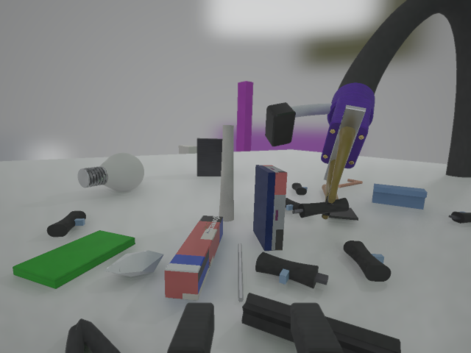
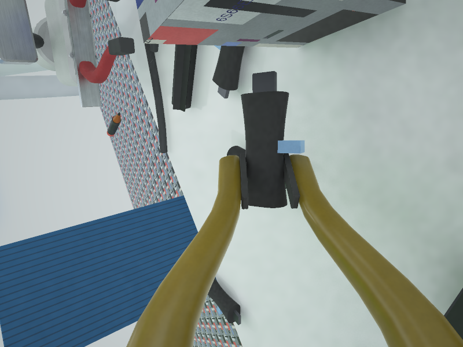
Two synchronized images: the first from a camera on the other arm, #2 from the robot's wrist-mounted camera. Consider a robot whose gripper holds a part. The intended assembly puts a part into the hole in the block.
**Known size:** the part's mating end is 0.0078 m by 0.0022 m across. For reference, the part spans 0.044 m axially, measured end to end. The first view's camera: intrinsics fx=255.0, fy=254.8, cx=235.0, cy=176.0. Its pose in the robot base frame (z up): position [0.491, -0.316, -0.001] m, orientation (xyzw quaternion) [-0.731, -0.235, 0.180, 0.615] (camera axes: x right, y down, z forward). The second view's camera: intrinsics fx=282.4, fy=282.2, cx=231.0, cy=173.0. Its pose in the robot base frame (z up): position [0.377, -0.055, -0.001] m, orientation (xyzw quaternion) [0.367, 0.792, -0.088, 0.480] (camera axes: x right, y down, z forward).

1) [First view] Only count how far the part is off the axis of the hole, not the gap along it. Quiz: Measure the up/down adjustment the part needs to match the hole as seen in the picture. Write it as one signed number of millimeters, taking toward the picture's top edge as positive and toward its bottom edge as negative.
-2.9 mm
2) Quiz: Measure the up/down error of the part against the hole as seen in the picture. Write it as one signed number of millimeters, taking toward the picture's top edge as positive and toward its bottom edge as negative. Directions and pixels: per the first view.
+2.9 mm
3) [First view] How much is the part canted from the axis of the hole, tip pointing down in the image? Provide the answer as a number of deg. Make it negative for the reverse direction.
6
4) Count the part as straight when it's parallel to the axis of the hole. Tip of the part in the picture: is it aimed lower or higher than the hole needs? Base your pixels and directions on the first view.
lower
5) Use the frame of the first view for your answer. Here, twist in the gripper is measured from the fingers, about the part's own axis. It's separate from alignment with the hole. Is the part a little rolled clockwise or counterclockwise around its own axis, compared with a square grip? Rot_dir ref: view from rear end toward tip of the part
Counterclockwise
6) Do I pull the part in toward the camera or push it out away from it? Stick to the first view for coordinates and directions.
Push it out away from the camera, 3.1 mm.
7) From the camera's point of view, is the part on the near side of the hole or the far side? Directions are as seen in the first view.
The near side.
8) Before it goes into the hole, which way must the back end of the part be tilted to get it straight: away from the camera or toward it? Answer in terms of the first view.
The back end must be tilted 4° away from the camera.
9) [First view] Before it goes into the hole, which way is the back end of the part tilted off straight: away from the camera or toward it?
The back end is tilted 4° toward the camera.
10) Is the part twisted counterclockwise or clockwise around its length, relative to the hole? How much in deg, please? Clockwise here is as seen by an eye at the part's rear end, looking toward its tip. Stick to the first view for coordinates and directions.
29 deg clockwise
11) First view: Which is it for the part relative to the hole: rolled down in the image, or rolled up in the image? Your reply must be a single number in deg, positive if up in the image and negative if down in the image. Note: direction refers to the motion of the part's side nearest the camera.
29
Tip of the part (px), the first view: (293, 211)
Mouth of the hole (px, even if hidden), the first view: (279, 215)
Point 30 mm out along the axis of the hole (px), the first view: (313, 214)
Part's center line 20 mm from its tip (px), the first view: (316, 208)
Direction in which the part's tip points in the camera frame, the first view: [-0.99, 0.12, -0.09]
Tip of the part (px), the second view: (264, 72)
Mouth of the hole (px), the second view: (273, 34)
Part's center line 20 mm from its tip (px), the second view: (264, 133)
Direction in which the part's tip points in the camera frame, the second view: [-0.01, -0.99, -0.14]
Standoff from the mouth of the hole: 11.5 mm
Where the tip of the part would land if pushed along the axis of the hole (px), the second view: (260, 36)
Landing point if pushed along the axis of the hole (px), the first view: (280, 212)
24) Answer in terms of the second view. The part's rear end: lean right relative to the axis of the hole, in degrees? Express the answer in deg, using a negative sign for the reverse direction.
-7
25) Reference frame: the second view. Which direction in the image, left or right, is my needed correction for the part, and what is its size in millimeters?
Right, 4.1 mm
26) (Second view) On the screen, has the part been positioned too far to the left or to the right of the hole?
It has been positioned too far to the left.
